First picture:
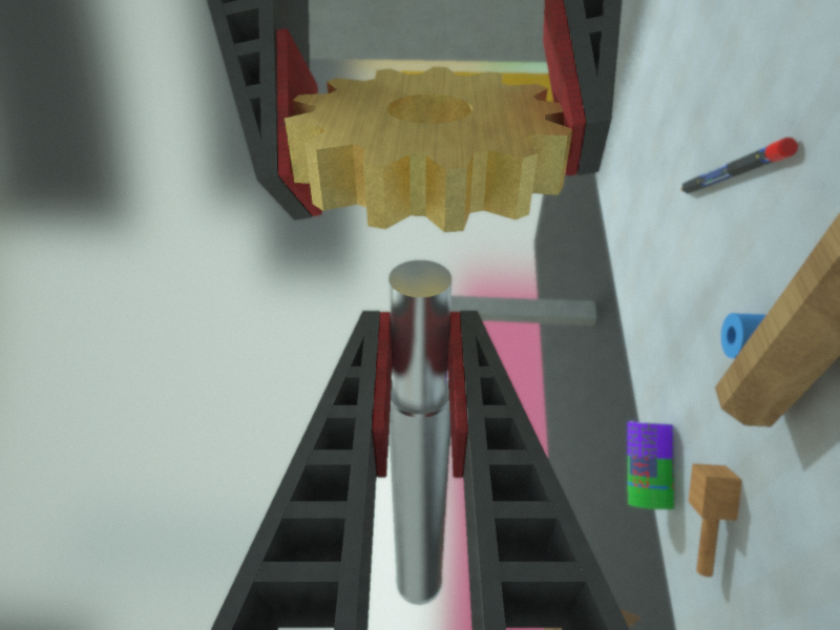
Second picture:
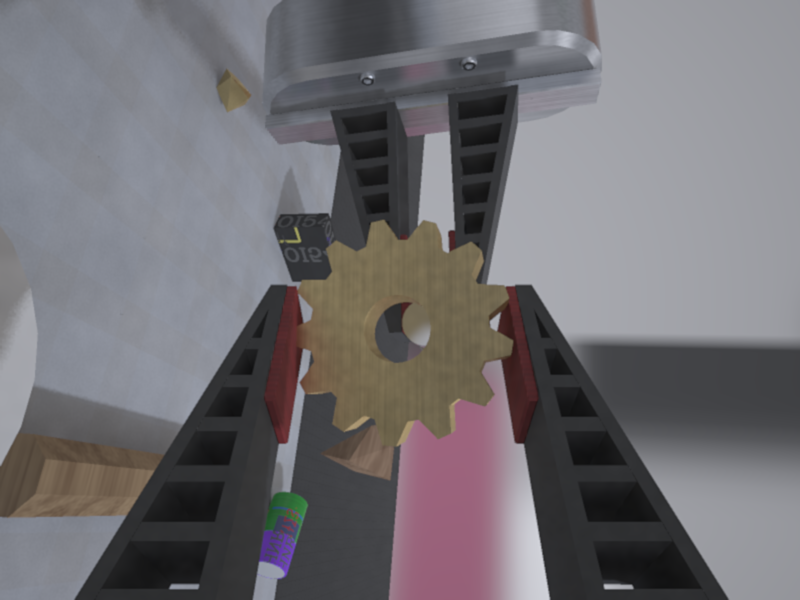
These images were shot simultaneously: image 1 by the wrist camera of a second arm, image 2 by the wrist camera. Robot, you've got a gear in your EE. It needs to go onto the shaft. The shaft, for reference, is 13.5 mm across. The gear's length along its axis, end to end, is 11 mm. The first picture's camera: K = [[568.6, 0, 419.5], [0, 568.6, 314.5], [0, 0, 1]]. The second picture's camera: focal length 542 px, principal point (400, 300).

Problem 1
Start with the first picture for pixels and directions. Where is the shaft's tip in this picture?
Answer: (420, 277)
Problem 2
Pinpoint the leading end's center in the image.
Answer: (429, 163)
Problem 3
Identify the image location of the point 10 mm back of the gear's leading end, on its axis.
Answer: (429, 111)
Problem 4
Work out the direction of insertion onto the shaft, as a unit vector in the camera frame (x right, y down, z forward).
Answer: [0.00, 0.77, 0.64]
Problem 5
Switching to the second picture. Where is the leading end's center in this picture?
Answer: (405, 333)
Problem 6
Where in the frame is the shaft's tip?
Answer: (425, 322)
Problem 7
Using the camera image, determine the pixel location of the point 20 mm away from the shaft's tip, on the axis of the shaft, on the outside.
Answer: (413, 311)
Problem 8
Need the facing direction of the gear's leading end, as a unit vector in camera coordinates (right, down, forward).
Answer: [0.19, 0.16, 0.97]
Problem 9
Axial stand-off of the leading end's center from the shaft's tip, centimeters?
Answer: 2.3 cm
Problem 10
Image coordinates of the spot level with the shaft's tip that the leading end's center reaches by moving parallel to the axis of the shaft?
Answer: (420, 342)
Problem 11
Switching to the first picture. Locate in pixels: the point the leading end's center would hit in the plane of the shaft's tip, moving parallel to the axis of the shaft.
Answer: (427, 262)
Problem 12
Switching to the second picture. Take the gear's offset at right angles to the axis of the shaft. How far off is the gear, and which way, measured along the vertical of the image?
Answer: 6 mm toward the bottom
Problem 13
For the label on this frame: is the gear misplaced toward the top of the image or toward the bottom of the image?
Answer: Bottom
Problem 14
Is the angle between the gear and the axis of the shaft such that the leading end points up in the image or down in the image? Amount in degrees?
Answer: Up, 1.0°
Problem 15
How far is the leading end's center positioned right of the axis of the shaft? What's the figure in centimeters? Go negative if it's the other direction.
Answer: -0.1
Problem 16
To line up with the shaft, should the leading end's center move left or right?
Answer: Right
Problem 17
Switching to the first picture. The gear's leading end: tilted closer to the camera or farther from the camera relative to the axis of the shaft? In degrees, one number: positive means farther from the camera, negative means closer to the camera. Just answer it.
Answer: -1.0
